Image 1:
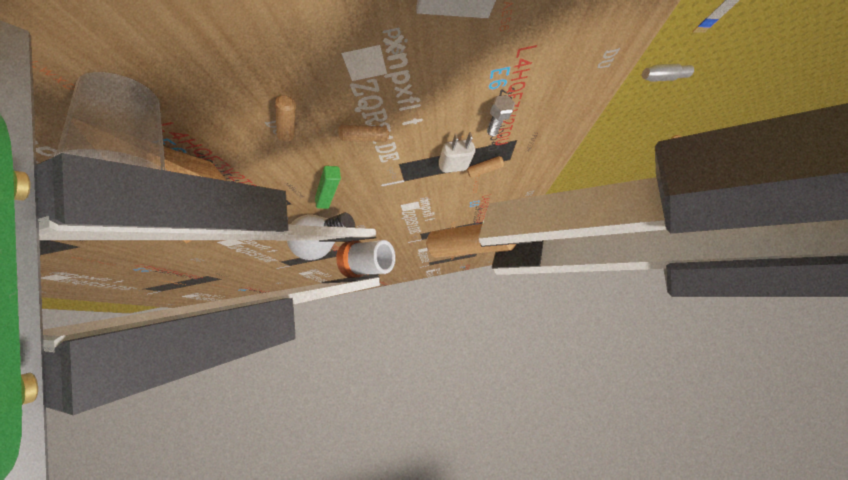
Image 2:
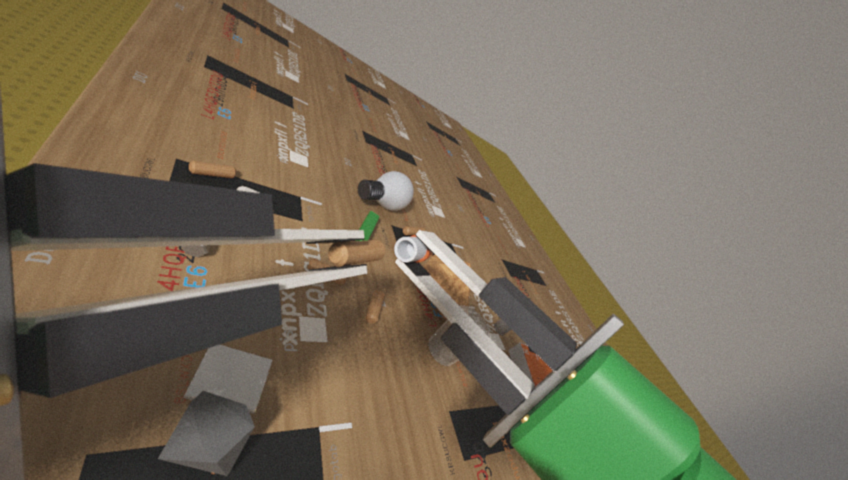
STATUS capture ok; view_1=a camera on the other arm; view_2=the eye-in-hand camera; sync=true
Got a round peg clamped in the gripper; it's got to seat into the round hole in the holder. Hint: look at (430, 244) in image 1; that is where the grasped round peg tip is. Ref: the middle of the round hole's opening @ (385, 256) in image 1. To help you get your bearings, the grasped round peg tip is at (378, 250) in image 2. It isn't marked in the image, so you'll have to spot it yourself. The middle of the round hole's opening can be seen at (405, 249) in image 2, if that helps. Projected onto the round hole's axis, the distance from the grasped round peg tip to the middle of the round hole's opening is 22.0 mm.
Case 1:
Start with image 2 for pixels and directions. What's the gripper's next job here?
Move the round peg 1.1 mm down in the image and 6.3 mm towards the camera. Then slide it straight in.
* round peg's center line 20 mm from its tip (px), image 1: (471, 239)
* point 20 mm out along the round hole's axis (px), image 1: (421, 253)
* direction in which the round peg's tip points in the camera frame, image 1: [-0.85, 0.11, 0.52]
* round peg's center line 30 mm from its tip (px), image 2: (345, 253)
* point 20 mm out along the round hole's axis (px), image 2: (389, 251)
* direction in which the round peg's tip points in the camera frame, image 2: [0.42, -0.03, 0.91]
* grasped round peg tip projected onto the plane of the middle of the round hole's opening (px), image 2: (396, 248)
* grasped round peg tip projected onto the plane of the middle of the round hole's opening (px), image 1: (391, 248)
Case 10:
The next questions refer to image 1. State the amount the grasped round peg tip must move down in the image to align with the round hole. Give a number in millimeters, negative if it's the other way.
3.6
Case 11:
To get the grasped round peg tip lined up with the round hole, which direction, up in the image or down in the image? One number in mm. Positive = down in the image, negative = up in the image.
3.6
